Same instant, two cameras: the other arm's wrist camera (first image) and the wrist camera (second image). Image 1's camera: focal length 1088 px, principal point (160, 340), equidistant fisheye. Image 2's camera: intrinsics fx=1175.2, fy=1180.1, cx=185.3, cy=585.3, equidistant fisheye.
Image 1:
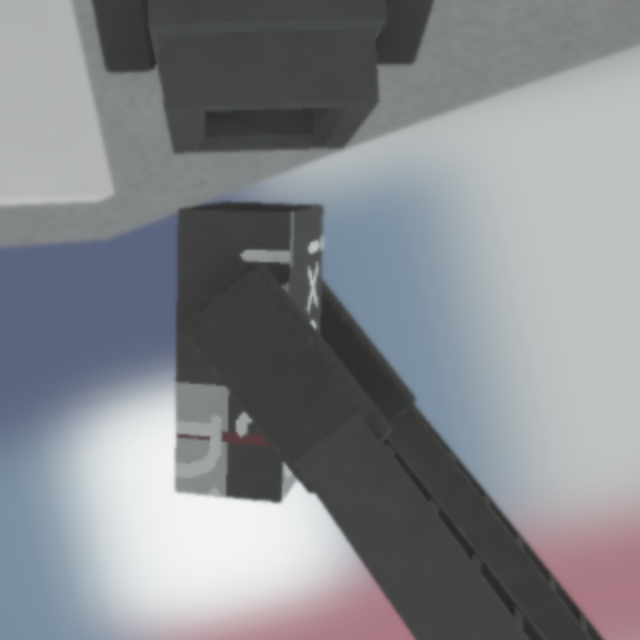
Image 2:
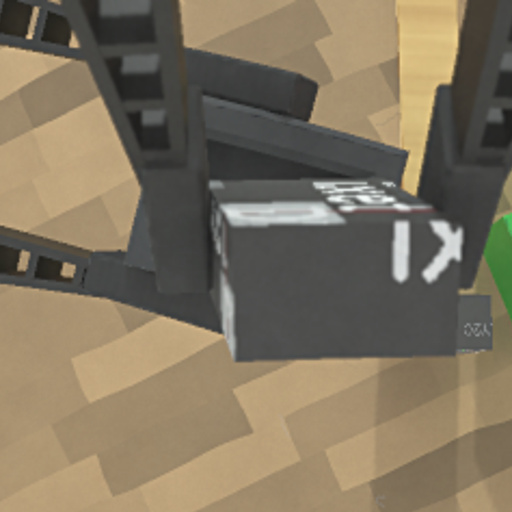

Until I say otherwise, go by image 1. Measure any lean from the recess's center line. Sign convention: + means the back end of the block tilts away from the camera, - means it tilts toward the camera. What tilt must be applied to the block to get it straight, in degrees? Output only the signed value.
-9

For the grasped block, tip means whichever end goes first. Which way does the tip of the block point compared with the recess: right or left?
Right

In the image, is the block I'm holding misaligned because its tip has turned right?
Yes

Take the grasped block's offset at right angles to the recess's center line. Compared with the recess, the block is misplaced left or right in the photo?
Left

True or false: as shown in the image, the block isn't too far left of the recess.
False

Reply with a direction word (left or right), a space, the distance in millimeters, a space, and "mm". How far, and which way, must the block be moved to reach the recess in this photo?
right 2 mm

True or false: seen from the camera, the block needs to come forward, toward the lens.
True

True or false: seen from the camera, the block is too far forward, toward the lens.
False

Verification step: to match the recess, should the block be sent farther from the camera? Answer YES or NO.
NO
